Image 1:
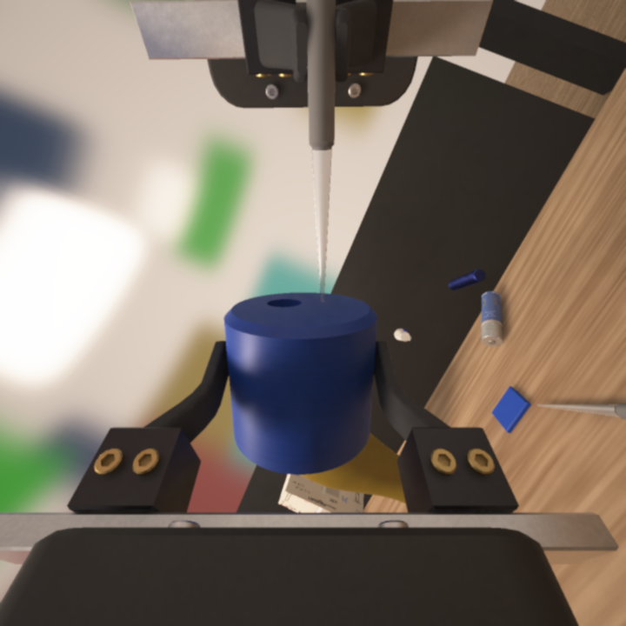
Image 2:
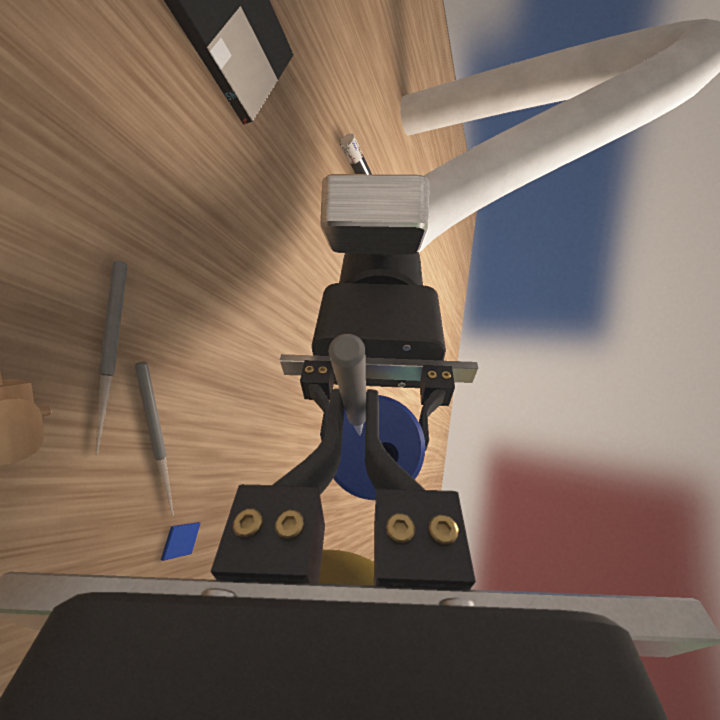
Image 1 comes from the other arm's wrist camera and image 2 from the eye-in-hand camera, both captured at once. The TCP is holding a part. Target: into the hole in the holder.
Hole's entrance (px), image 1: (284, 302)
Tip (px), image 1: (322, 301)
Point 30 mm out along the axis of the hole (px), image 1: (281, 212)
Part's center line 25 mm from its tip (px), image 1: (322, 219)
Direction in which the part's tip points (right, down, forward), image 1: [0.02, 0.94, 0.35]
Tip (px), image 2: (359, 434)
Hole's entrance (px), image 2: (386, 455)
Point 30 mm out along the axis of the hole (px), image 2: (388, 454)
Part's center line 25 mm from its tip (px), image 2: (358, 425)
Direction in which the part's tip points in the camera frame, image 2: [0.02, 0.36, 0.93]
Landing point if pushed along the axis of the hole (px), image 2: (359, 434)
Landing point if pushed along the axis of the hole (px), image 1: (322, 309)
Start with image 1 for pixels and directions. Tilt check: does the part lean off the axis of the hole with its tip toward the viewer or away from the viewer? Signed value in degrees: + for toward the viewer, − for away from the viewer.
-5
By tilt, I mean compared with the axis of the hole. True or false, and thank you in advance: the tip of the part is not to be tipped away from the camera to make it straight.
True
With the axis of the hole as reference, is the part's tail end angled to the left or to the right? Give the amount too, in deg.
1° left
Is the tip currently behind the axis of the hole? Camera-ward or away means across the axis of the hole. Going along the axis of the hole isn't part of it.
No
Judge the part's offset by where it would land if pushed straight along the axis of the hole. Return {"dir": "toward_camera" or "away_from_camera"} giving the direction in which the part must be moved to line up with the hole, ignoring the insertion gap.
{"dir": "away_from_camera"}
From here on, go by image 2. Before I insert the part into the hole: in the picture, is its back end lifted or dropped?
Lifted
